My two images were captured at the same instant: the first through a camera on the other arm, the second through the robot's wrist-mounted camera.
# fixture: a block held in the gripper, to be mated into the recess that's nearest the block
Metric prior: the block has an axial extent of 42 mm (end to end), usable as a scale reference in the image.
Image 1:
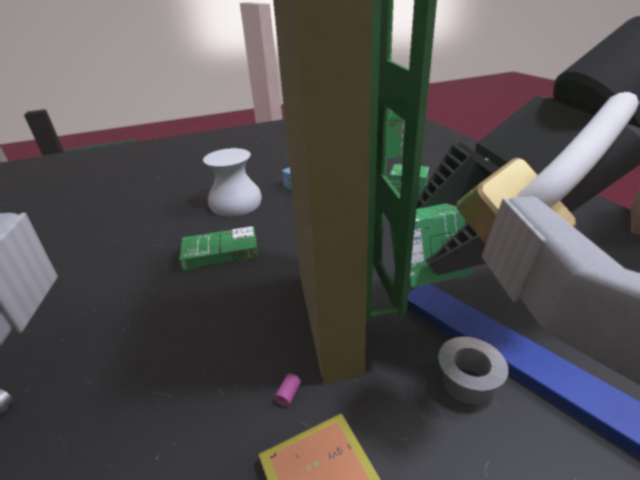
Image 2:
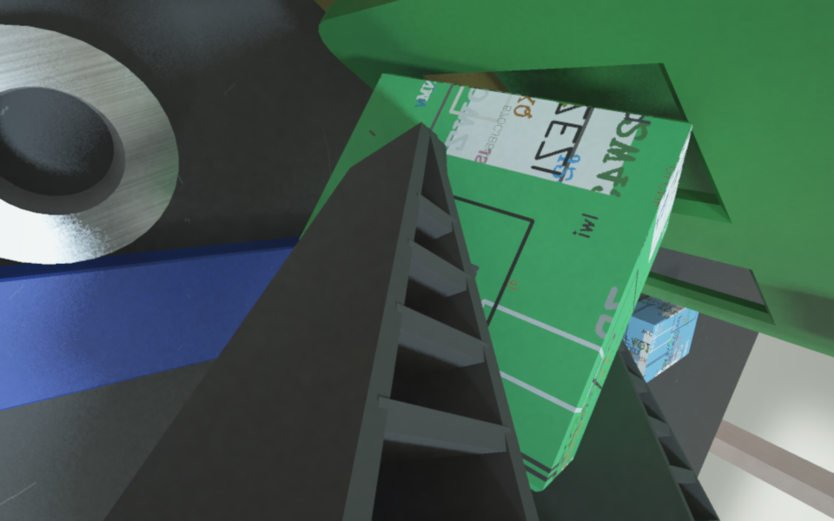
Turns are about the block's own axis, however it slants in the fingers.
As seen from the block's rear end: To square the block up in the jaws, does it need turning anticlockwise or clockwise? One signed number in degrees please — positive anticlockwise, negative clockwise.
19.4
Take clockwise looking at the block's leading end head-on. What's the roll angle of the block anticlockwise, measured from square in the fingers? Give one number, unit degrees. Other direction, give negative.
19.4
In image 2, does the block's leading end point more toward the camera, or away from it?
away
